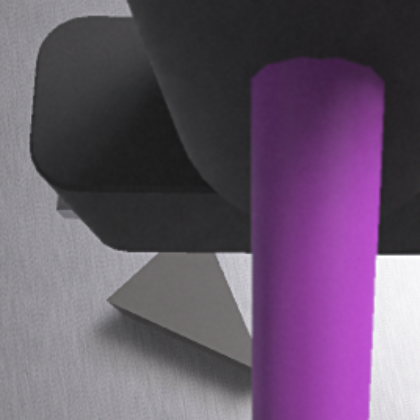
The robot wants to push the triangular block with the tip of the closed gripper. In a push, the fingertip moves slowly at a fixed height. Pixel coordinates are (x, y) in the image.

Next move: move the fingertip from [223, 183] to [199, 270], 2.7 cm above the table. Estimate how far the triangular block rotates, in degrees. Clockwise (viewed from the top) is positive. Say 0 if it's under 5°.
-24
